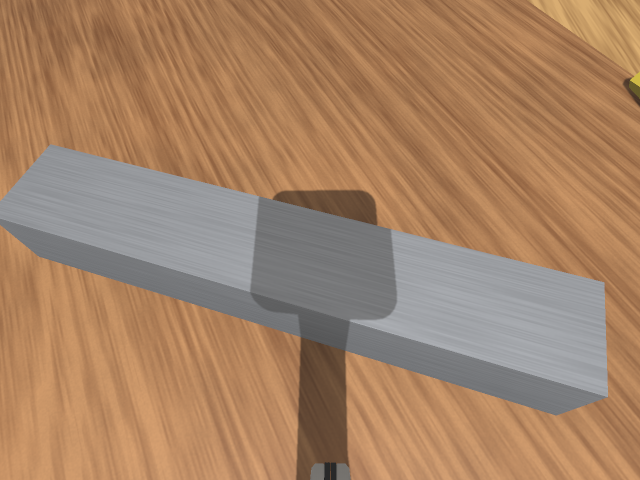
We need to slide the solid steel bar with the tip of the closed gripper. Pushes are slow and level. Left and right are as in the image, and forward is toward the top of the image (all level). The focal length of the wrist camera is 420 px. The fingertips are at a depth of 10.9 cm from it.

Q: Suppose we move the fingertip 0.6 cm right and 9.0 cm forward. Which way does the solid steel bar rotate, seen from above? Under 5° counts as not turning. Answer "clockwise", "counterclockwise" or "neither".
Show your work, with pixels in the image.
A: The push goes from [330, 470] to [343, 195].
In the image, it goes mostly up.
The center of mass is at [280, 267]. Projected to the push's height, it's at [281, 271].
The push's line passes right of the center of mass.
Pushing up, right of the center of mass, turns it counterclockwise.
Answer: counterclockwise

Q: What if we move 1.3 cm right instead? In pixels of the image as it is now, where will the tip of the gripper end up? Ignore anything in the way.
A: [380, 470]
